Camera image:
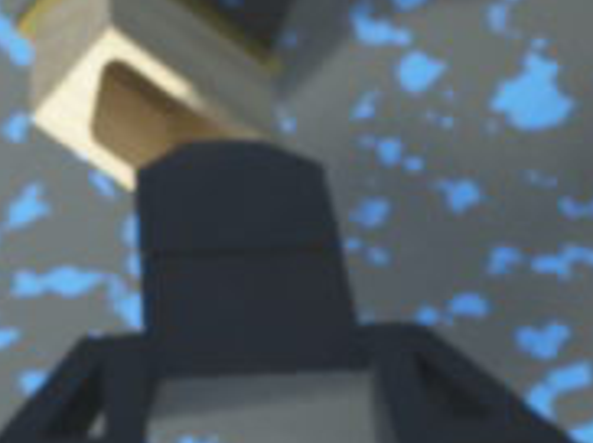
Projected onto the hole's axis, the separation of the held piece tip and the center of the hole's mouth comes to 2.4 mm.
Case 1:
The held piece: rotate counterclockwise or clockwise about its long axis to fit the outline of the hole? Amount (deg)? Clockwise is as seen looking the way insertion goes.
clockwise, 41°

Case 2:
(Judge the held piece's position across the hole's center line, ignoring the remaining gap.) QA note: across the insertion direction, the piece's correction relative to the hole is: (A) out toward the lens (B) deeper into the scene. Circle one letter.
A

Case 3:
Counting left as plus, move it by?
5.6 mm

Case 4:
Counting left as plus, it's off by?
-5.6 mm

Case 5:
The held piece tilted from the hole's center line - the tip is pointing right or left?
right

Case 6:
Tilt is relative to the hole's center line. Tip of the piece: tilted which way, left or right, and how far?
2° to the right

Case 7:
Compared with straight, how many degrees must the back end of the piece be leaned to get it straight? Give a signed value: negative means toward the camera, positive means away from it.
-2°
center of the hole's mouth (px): (164, 140)
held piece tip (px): (222, 152)
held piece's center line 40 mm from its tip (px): (256, 393)
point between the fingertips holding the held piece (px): (252, 347)
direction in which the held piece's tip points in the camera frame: [-0.05, -0.42, 0.91]
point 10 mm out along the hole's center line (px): (171, 187)
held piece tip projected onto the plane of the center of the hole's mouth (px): (219, 141)
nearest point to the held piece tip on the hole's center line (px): (165, 151)
